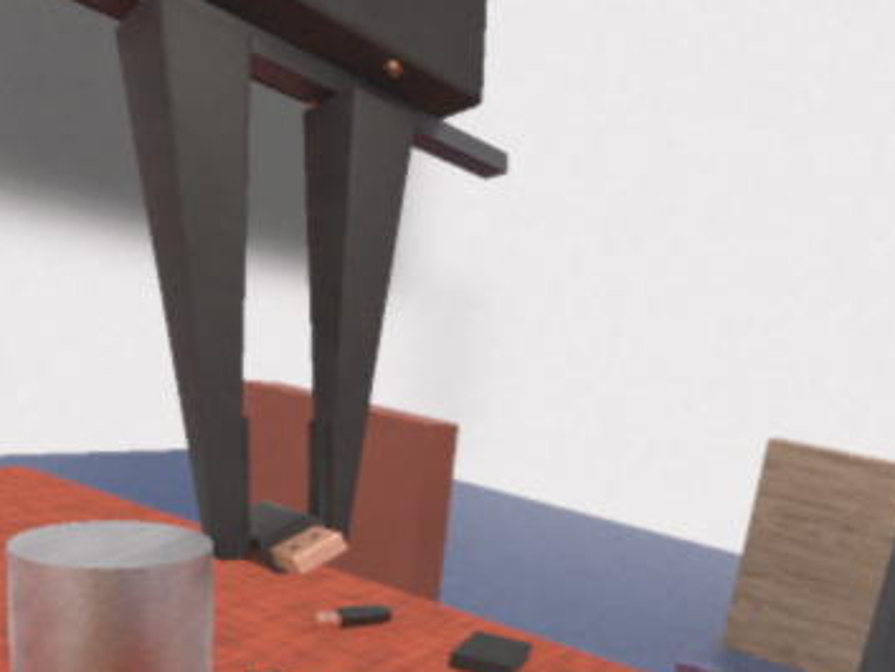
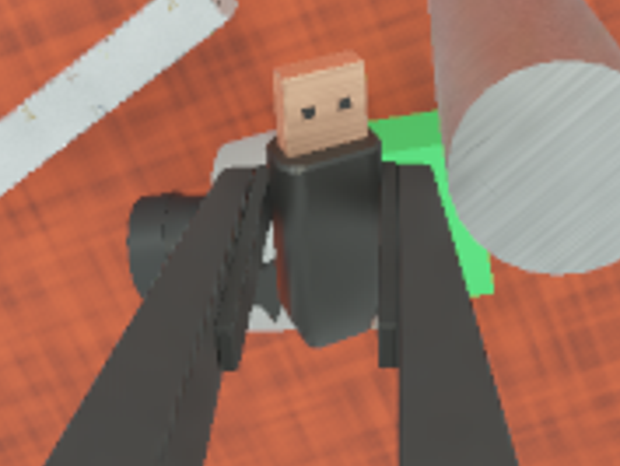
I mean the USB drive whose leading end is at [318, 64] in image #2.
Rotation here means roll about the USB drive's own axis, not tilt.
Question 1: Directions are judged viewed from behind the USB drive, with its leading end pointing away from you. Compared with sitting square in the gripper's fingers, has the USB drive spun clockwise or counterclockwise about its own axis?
Clockwise
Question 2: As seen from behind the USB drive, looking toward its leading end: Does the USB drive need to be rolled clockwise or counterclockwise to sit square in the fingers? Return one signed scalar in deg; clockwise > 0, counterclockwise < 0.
-26
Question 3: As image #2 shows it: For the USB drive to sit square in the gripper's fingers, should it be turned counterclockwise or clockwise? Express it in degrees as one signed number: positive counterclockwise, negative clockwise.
-26
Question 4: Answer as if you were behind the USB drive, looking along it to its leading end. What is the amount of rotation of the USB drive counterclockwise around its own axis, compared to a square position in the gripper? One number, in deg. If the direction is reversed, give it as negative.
-26
